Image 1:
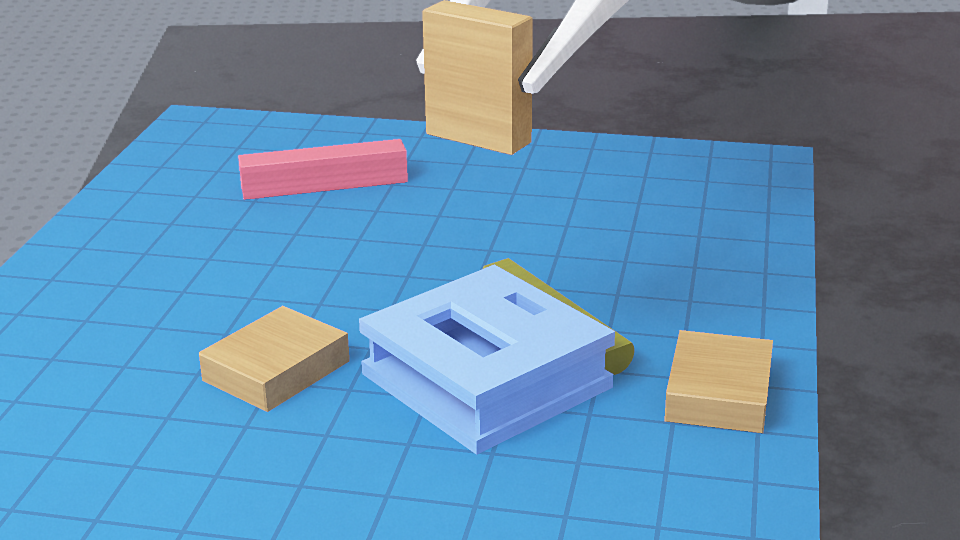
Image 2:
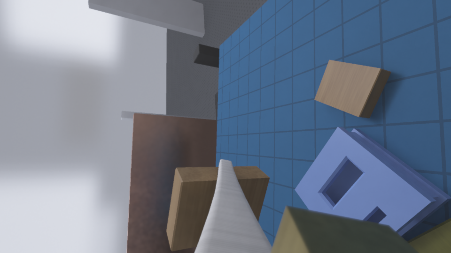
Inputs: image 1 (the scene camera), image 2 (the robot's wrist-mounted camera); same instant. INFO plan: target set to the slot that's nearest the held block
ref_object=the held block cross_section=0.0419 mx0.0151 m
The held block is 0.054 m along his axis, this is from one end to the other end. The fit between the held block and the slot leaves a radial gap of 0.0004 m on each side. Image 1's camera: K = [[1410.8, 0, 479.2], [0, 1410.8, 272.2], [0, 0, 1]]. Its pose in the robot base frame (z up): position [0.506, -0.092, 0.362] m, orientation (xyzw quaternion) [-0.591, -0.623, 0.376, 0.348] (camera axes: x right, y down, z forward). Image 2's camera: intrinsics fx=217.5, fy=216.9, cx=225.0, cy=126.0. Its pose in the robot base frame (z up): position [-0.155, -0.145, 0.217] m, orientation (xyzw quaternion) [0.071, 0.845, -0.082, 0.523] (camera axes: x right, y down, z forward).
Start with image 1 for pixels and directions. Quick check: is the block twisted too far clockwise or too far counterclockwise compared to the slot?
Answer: counterclockwise
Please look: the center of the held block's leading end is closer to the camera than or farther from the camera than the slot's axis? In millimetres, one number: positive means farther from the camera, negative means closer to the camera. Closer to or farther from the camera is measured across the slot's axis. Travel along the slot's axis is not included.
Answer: 4
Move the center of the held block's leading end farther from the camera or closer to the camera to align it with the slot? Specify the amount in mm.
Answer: Closer, 4 mm
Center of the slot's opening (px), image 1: (466, 328)
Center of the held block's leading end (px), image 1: (478, 139)
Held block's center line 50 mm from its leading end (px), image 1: (477, 22)
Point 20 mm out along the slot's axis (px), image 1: (465, 288)
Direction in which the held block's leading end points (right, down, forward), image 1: [0.01, 0.88, 0.47]
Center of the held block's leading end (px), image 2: (256, 200)
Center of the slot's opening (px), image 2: (339, 183)
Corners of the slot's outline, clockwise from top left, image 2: (346, 158), (361, 172), (331, 207), (320, 192)
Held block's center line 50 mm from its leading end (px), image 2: (180, 208)
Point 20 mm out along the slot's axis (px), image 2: (322, 185)
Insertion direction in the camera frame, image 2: [0.90, 0.06, 0.44]
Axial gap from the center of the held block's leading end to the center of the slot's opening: 88 mm
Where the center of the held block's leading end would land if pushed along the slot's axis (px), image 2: (345, 191)
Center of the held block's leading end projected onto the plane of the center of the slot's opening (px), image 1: (480, 323)
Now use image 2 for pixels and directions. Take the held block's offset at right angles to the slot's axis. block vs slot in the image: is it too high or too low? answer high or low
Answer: low
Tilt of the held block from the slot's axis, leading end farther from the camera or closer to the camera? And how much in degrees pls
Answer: 0.0 degrees
